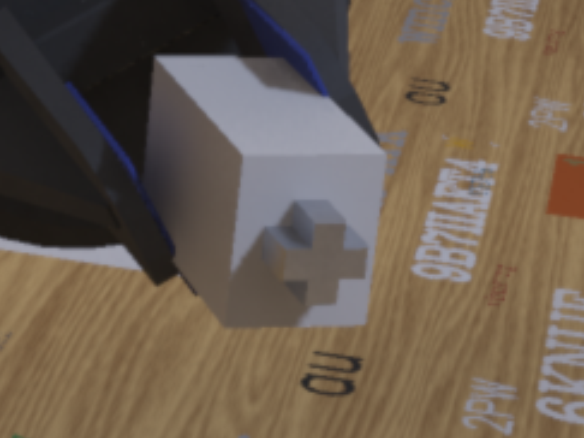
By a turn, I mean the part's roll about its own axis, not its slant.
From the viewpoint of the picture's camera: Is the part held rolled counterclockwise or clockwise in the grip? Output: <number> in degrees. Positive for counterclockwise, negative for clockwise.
-32
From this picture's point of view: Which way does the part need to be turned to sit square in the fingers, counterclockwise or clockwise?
counterclockwise
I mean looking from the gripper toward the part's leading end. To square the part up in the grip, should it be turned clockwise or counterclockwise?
clockwise
